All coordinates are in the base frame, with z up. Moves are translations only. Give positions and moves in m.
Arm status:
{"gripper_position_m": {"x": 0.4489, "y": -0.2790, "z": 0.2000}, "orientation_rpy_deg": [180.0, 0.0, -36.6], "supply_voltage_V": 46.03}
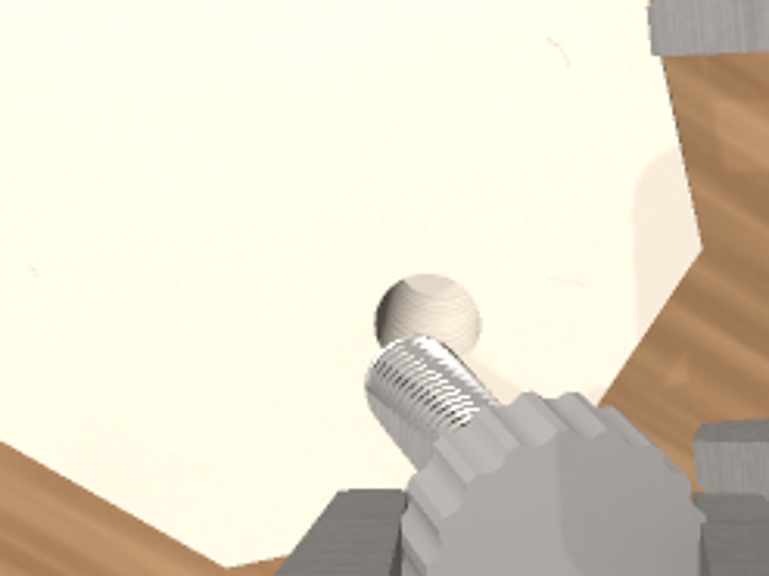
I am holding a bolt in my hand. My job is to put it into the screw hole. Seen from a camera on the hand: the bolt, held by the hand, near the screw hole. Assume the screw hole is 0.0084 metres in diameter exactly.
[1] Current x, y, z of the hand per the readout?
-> {"x": 0.4489, "y": -0.2790, "z": 0.2000}
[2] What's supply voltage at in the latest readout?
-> 46.03 V
